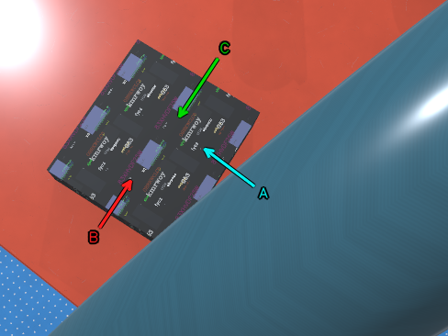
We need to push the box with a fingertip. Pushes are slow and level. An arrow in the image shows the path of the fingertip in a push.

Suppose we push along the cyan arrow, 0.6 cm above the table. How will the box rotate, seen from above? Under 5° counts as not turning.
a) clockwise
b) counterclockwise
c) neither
b
